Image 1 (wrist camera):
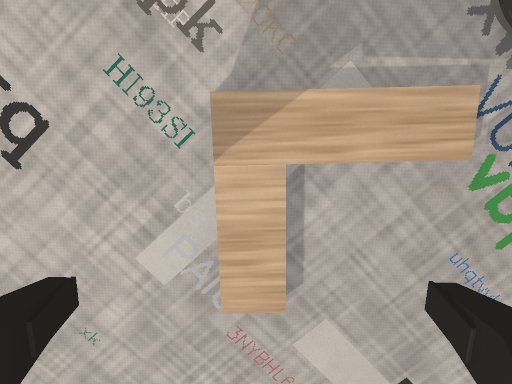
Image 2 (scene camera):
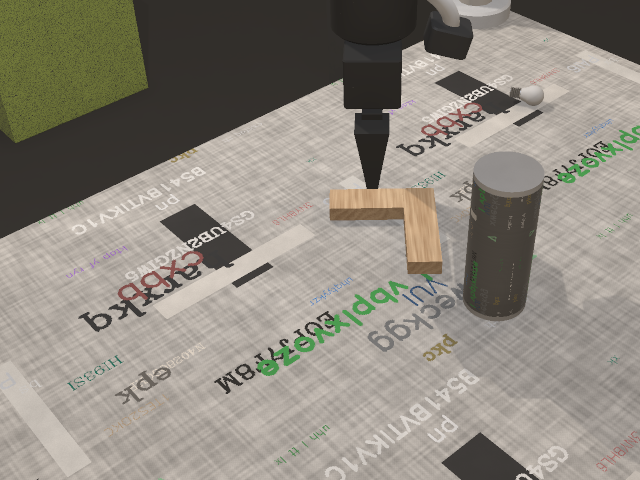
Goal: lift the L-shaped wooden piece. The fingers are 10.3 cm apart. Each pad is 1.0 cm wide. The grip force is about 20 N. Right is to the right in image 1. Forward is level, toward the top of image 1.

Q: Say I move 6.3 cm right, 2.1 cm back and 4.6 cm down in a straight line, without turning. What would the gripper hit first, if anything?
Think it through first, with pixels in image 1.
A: Path of the gripper's tip: (252, 292) to (401, 282)
Height above the table: 6.9 cm to 2.3 cm
Nothing is in the way.
Answer: Nothing
